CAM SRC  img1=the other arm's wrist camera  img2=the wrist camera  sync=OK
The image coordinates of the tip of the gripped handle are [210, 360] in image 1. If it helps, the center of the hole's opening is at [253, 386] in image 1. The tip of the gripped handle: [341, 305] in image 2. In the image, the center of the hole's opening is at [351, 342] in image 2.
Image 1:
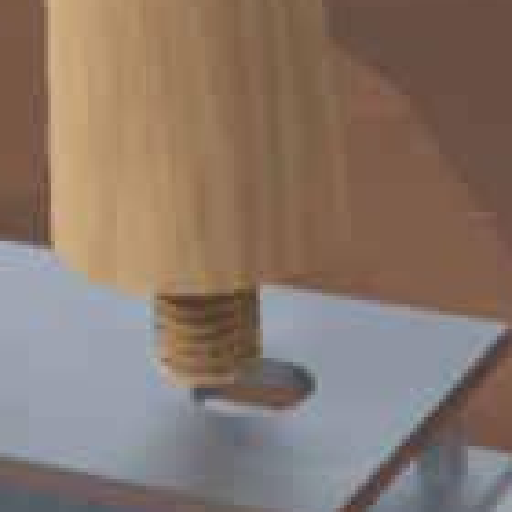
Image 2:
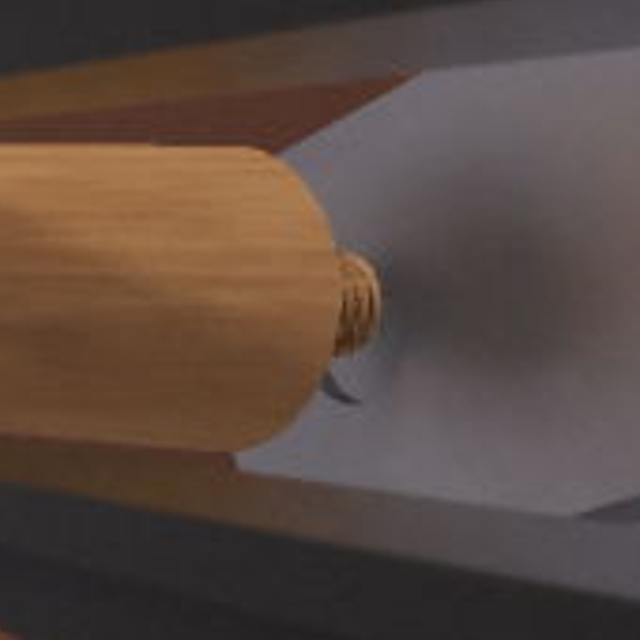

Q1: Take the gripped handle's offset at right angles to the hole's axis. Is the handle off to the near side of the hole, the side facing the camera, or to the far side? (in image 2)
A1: near
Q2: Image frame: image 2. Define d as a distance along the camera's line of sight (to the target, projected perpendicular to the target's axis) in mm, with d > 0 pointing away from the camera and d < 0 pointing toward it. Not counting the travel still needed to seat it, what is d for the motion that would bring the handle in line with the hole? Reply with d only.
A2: 1.8
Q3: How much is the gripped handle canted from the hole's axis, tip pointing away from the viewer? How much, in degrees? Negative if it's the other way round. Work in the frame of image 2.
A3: -3
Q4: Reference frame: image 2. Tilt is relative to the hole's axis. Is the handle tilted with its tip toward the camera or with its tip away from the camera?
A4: It's tilted 3° with its tip toward the camera.
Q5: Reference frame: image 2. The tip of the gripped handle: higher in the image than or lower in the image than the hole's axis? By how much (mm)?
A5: higher, 3.5 mm
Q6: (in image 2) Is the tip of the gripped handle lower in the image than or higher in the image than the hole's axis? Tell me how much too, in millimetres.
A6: higher, 3.5 mm
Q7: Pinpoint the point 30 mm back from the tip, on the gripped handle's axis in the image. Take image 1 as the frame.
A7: [188, 63]
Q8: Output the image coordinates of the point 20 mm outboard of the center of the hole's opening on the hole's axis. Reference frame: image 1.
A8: [239, 188]
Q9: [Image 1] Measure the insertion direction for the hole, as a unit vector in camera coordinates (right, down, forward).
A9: [0.07, 0.95, 0.29]
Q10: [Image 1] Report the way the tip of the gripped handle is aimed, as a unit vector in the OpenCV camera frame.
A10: [0.07, 0.94, 0.34]
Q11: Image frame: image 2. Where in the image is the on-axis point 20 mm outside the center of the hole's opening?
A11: [190, 343]
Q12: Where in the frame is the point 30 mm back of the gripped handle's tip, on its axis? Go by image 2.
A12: [77, 291]
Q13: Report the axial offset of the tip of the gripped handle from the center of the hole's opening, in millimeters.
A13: 3.4 mm
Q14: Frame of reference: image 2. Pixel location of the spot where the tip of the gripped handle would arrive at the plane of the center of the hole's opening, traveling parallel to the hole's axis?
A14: [367, 305]
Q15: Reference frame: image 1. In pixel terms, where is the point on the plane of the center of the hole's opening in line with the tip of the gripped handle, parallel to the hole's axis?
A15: [212, 393]
